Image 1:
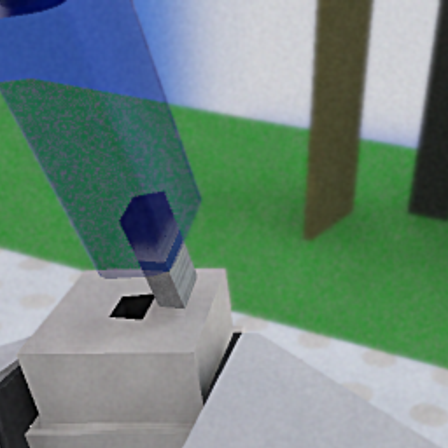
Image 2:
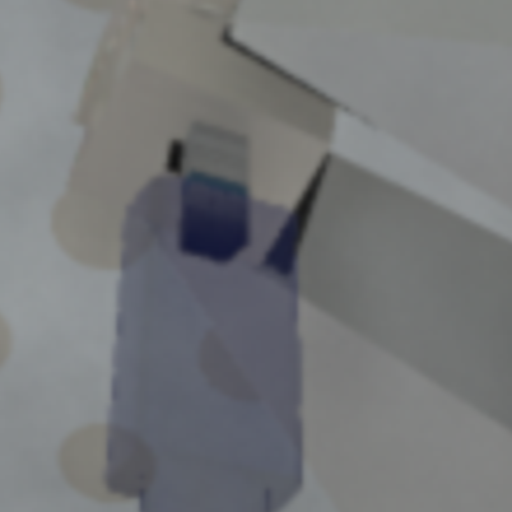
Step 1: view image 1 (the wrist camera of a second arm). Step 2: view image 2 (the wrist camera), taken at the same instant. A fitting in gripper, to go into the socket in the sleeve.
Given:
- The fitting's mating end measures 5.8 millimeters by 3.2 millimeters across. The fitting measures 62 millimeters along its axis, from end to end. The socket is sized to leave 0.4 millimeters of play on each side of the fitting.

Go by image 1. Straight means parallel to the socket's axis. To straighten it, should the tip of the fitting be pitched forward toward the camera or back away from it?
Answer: The tip should be pitched forward toward the camera.
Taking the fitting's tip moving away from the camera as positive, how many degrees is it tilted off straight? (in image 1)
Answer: 10°
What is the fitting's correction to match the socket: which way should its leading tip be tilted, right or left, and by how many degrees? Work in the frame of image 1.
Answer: Left, 11 degrees
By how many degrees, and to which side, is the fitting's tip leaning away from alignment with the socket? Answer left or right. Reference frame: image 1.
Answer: 11 degrees, right
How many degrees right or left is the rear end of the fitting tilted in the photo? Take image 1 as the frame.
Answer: 11° left.
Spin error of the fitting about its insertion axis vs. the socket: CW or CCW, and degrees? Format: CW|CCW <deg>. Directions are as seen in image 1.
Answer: CW 6
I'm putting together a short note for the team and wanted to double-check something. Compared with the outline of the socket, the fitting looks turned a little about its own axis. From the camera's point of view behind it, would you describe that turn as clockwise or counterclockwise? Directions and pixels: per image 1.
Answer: Clockwise
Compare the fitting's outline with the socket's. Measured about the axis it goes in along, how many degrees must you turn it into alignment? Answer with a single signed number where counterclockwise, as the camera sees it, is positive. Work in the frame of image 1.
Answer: +6 degrees
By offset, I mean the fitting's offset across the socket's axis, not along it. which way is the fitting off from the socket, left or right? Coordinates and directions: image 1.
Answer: right
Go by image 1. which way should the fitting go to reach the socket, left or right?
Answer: left
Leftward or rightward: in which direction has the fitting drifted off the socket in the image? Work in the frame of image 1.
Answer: Rightward
